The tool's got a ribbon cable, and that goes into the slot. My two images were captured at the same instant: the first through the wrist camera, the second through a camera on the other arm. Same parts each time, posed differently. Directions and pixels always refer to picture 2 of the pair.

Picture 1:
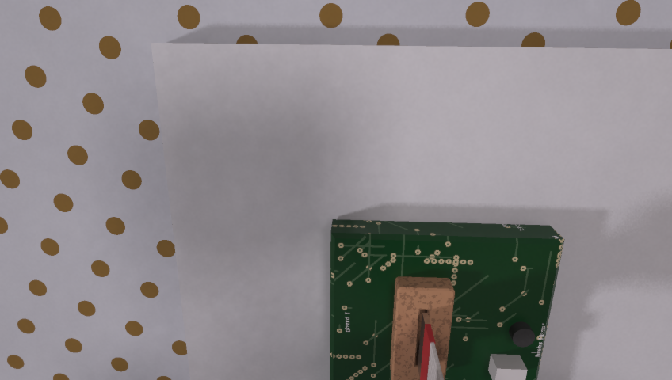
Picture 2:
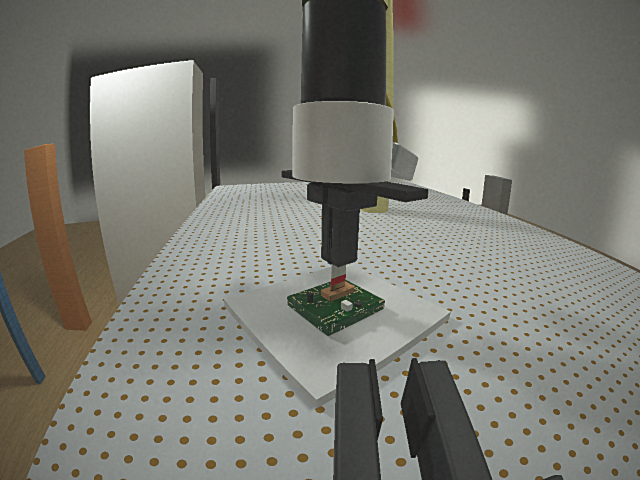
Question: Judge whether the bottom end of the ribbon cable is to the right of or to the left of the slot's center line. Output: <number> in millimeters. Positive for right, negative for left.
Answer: 0.0
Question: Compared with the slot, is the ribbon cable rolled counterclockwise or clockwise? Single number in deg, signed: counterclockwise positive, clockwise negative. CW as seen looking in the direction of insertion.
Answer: 0.0
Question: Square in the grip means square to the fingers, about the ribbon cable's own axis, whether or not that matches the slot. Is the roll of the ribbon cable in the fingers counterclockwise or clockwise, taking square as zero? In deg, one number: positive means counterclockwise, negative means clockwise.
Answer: 0.0
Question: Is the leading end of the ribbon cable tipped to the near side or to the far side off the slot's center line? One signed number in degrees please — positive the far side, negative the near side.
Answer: 0.0
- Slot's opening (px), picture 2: (338, 288)

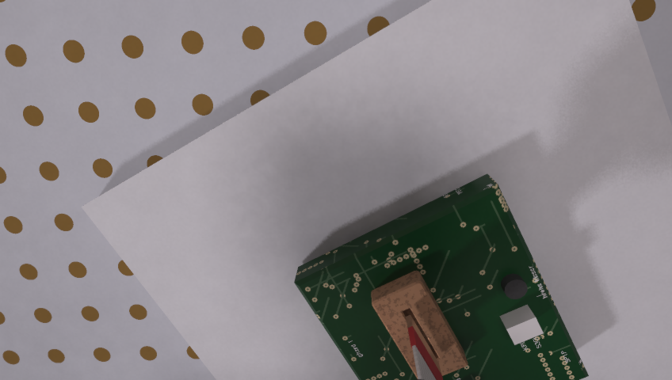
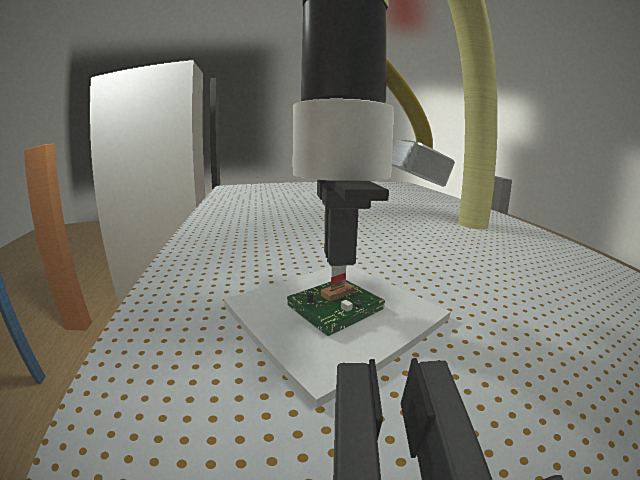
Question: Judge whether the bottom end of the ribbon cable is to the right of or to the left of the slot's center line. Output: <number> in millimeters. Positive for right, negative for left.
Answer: 0.2
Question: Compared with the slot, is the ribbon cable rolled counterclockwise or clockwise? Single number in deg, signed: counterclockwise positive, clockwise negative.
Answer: 0.0
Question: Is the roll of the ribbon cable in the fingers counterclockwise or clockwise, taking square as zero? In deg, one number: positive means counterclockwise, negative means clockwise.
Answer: 30.1
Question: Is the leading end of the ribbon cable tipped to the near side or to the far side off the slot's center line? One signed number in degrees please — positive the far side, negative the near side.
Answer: -0.1
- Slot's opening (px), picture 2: (338, 288)

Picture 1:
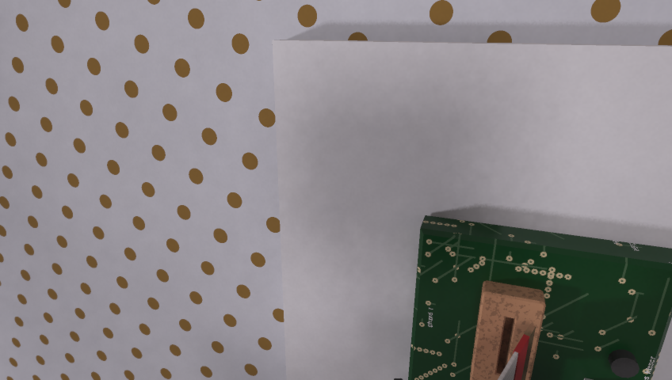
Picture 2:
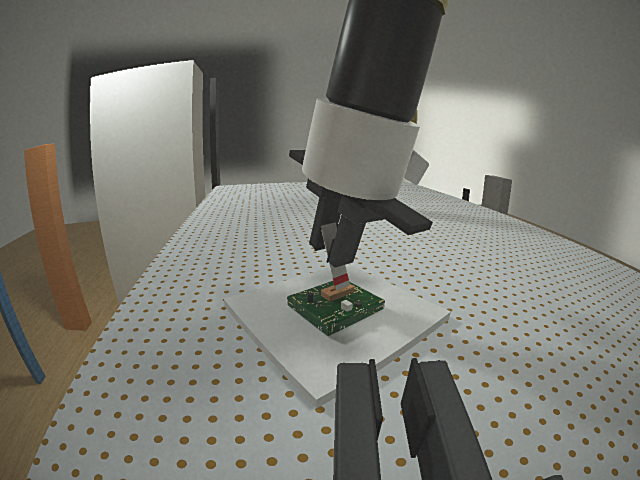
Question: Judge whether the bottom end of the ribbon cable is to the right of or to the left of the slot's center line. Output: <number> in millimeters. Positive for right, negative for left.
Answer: 3.8
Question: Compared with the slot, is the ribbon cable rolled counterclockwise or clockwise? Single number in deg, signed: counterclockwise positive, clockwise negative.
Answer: 0.0
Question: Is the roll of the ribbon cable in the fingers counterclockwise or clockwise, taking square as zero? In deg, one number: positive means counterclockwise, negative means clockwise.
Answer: 1.5
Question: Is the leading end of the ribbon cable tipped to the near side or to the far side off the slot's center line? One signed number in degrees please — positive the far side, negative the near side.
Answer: -13.9
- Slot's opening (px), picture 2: (338, 288)

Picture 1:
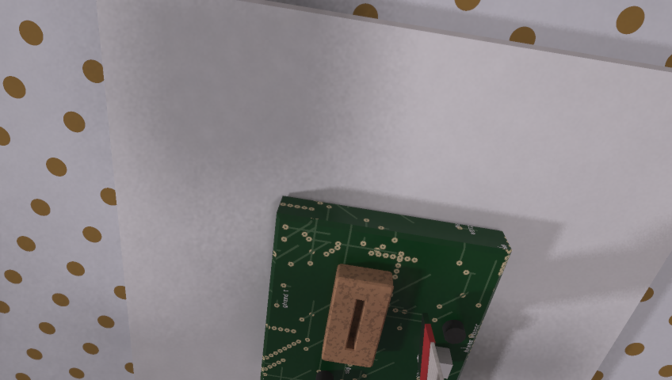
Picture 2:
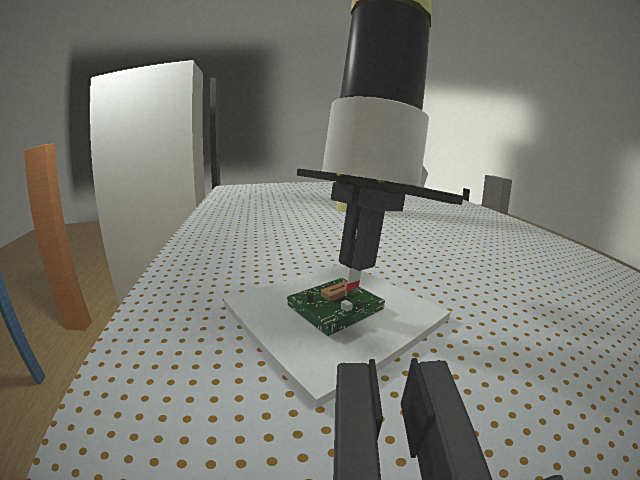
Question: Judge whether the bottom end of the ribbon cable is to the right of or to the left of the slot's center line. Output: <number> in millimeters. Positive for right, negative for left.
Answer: 10.6
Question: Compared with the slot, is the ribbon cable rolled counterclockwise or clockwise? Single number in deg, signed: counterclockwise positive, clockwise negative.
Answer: 8.2
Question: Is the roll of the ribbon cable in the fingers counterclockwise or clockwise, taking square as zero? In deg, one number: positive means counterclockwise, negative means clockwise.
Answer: 0.0
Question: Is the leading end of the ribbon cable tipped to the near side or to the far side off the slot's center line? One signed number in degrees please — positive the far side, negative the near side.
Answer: -6.3
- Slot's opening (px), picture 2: (338, 288)
